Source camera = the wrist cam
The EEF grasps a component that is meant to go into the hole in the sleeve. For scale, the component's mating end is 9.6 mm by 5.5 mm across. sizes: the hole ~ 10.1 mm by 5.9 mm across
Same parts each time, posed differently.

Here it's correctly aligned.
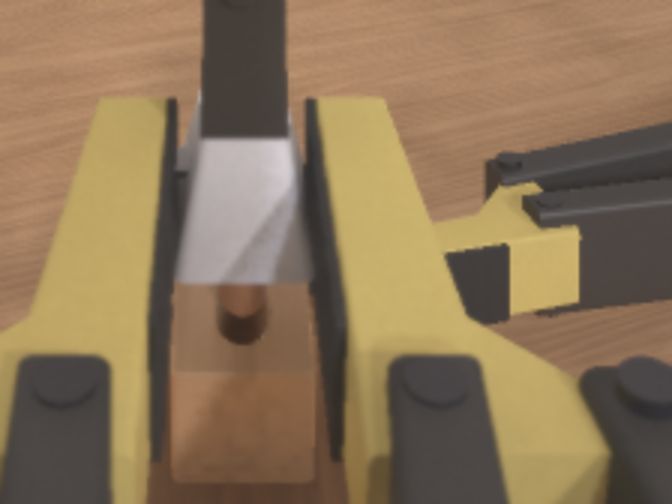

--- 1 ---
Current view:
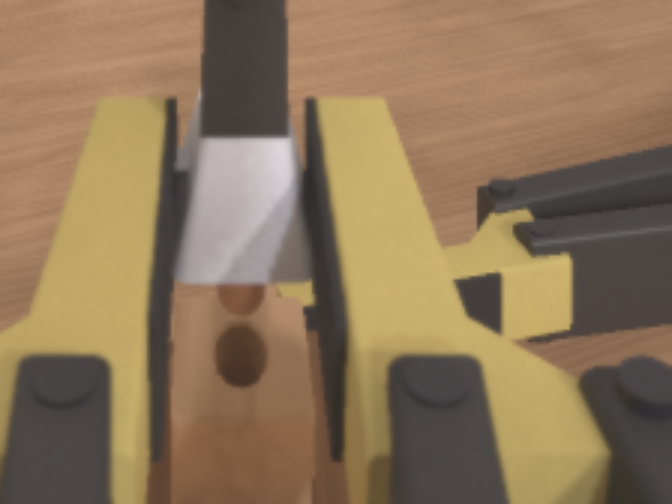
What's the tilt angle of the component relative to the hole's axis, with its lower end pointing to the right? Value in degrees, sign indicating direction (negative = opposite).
0

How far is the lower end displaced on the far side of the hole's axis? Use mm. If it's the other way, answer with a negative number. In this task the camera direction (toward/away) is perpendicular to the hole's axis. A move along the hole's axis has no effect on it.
-0.2

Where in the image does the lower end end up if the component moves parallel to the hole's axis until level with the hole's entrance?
(240, 353)

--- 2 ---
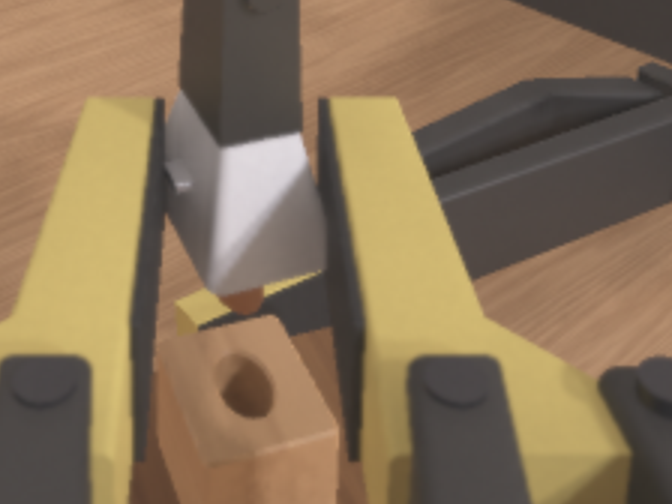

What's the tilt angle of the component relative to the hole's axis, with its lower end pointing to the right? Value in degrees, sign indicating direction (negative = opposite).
-1

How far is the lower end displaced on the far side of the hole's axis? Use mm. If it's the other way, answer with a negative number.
+2.9

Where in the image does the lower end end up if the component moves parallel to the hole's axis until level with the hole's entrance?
(235, 363)

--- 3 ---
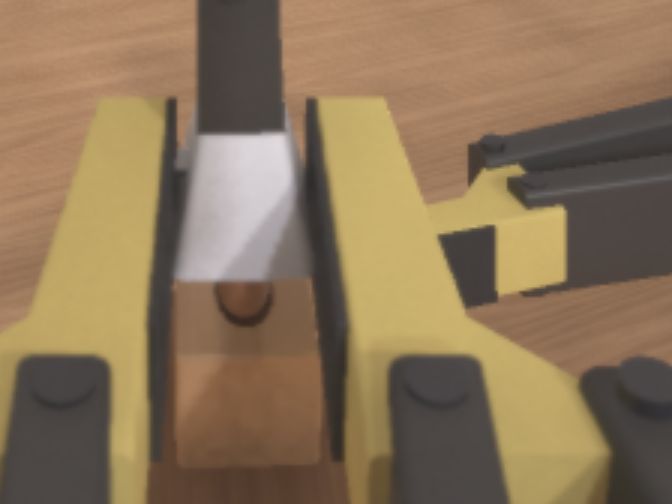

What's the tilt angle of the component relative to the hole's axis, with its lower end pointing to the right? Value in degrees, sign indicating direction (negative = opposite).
+1

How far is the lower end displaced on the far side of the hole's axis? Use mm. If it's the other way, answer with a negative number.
+0.2

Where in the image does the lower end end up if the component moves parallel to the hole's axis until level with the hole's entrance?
(243, 292)

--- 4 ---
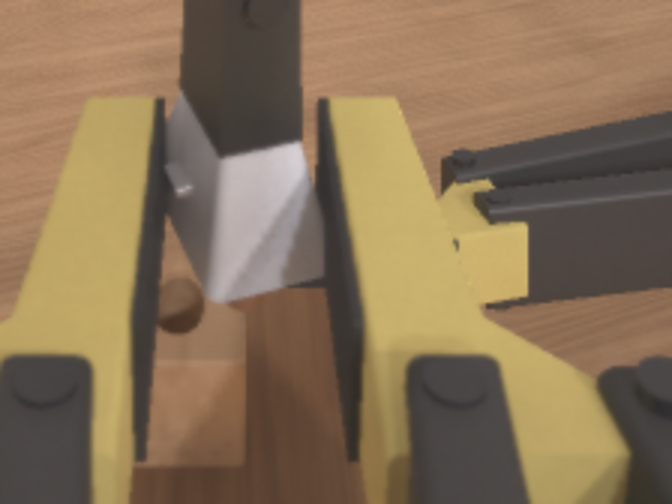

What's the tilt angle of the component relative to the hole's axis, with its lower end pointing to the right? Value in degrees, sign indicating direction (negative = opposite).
-1

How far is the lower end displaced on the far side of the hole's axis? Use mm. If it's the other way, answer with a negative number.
-3.0

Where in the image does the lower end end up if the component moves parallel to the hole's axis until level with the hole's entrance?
(235, 319)

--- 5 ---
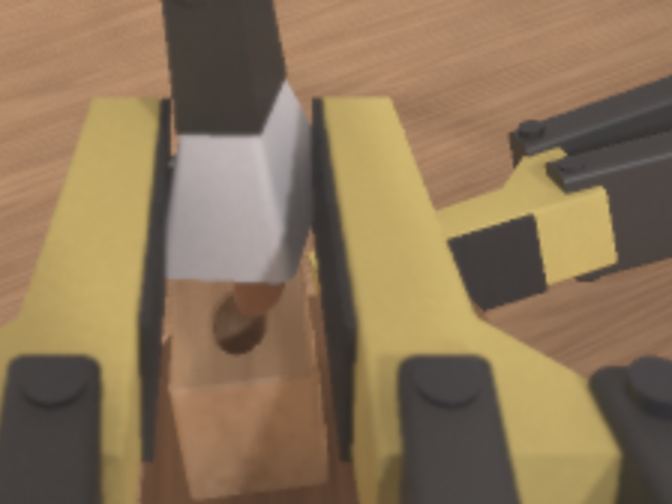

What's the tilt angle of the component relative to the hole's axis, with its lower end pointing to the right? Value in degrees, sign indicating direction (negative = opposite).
-1

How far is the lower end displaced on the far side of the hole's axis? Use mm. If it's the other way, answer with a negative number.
-0.3

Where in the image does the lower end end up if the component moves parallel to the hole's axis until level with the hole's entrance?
(265, 316)
